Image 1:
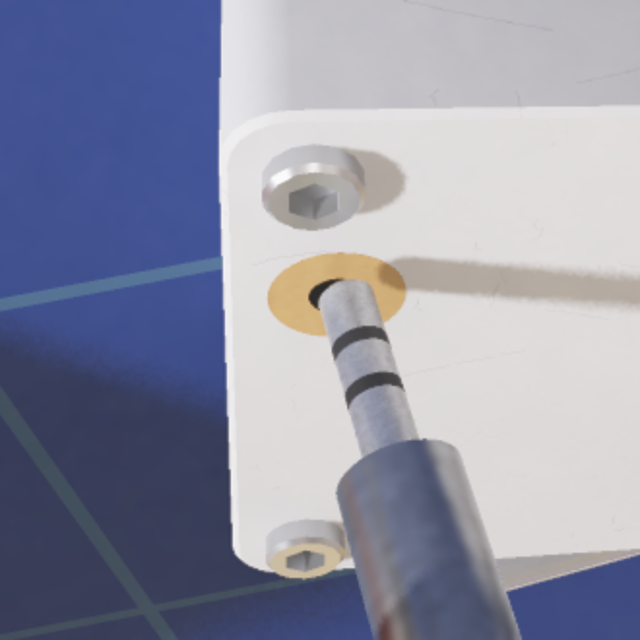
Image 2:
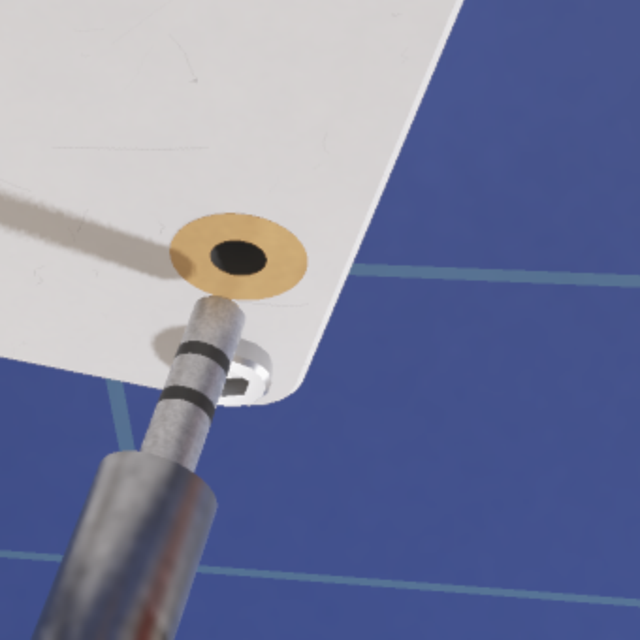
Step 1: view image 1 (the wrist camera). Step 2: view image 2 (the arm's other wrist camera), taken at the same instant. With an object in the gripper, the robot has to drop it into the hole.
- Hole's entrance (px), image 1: [337, 295]
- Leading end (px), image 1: [344, 291]
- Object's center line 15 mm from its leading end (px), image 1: [404, 492]
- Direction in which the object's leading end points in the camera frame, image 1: [-0.33, -0.67, 0.66]
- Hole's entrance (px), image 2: [238, 257]
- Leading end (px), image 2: [222, 307]
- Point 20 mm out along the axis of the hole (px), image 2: [208, 537]
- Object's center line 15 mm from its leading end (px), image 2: [151, 502]
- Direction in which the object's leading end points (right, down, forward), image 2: [0.33, -0.68, 0.66]
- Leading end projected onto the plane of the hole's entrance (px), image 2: [224, 283]
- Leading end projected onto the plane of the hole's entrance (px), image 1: [343, 267]
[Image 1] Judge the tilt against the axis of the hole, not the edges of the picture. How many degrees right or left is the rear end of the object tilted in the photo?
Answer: 11° right.
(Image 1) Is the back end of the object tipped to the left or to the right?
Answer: right
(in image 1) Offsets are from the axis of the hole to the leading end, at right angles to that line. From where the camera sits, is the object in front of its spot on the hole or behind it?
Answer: in front
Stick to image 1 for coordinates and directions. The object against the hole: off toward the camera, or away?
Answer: toward the camera
